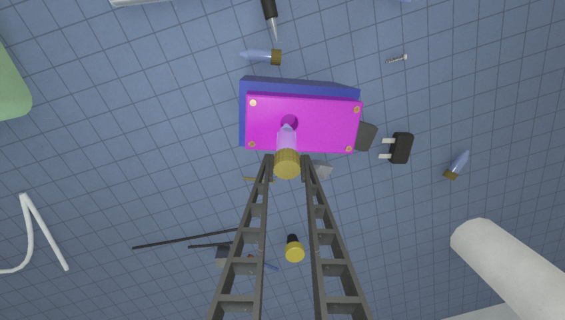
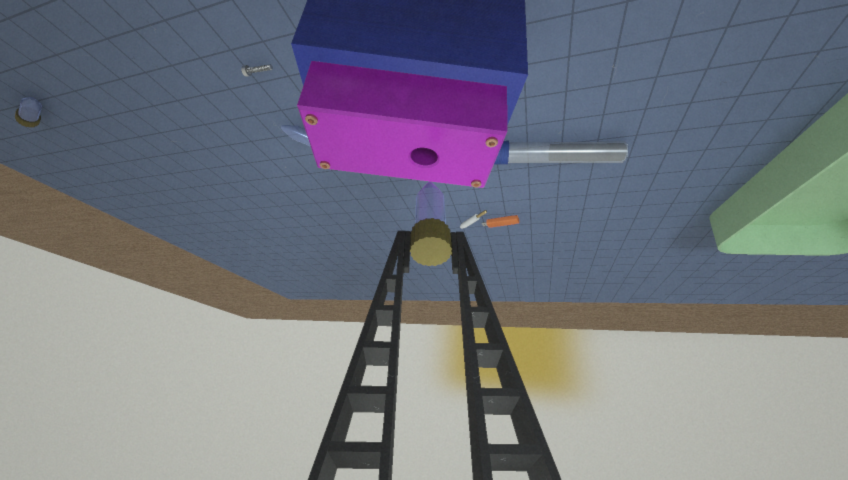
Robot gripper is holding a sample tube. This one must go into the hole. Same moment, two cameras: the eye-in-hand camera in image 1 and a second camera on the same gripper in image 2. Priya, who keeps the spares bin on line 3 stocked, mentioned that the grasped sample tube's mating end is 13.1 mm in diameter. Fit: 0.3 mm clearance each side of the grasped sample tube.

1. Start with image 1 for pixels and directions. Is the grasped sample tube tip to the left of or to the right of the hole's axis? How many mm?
left, 4.2 mm

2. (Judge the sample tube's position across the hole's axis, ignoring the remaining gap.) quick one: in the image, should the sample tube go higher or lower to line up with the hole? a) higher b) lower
b

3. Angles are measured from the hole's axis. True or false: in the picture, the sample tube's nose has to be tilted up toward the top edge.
False

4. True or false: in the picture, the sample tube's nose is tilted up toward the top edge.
True
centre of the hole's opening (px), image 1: x=289, y=123
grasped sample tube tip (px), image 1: x=286, y=125
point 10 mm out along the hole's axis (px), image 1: x=291, y=127
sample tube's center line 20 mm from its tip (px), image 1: x=286, y=142
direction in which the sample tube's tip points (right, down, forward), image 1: [0.01, -0.70, 0.71]
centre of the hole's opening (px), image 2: x=423, y=158
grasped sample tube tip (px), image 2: x=429, y=184
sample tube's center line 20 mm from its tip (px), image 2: x=430, y=210
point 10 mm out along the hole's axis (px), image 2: x=421, y=175
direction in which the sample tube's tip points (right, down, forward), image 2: [0.01, -0.70, 0.71]
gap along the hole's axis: 13.4 mm
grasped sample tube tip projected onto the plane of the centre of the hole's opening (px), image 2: x=432, y=162
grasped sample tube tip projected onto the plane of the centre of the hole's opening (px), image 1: x=284, y=120
